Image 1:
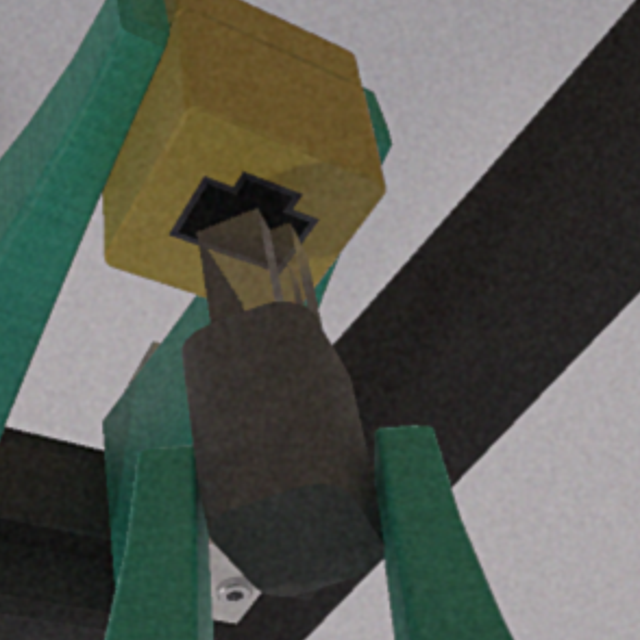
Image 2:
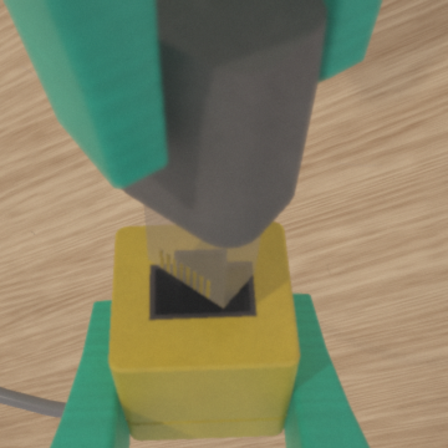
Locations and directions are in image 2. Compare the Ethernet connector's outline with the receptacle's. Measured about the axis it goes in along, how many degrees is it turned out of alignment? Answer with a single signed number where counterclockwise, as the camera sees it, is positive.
-39 degrees

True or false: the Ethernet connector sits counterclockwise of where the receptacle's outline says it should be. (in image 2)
False.

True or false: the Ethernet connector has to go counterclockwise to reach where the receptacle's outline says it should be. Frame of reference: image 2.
True.

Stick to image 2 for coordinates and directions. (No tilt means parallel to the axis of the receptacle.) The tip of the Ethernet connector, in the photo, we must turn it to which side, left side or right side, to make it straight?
right

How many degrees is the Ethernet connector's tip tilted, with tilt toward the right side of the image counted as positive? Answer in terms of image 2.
-2°

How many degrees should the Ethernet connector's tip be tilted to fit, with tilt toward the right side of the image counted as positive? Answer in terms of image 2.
2°
